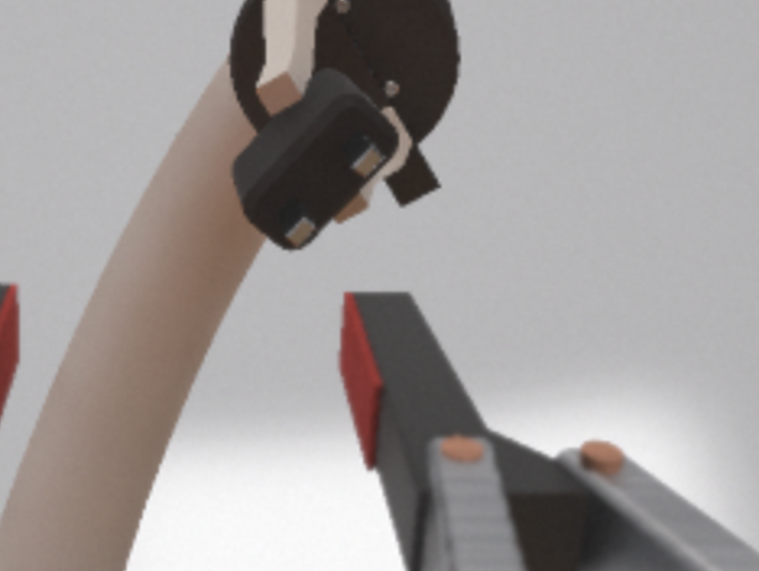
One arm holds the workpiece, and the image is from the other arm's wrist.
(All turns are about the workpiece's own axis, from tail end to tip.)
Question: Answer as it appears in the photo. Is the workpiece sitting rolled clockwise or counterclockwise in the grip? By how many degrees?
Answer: Counterclockwise, 16°

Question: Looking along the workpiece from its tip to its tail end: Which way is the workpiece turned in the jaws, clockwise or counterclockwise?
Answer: Counterclockwise
